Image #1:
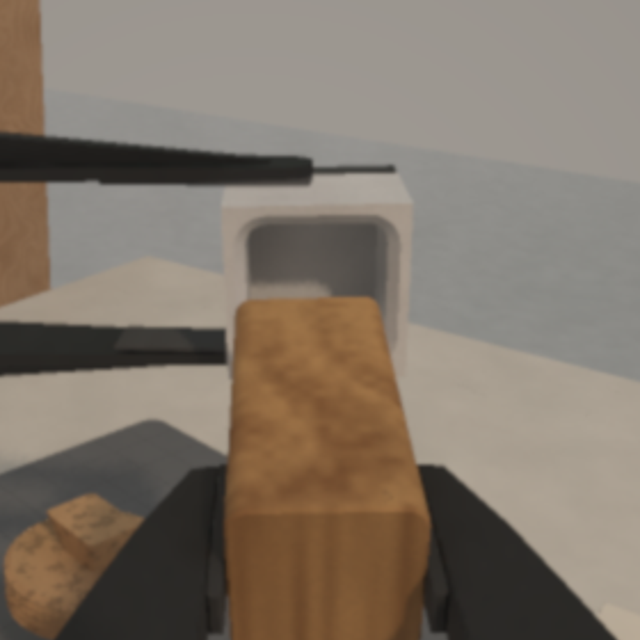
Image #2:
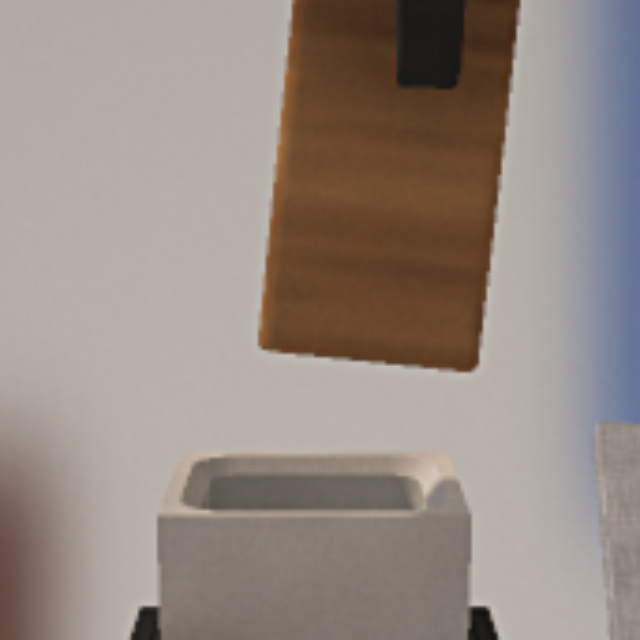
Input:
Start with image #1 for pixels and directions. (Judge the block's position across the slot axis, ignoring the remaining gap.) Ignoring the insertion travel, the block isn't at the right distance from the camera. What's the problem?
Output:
It's too far from the camera.
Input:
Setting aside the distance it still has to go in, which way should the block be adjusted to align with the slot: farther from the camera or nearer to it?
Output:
Nearer
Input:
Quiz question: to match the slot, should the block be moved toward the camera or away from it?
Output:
Toward it
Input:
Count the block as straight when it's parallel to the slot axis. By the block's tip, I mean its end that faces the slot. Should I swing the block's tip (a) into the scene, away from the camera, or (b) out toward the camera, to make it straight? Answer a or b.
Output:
a
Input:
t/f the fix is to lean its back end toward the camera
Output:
true
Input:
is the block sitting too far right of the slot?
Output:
no
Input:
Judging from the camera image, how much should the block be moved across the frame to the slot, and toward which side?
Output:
3 mm toward the right
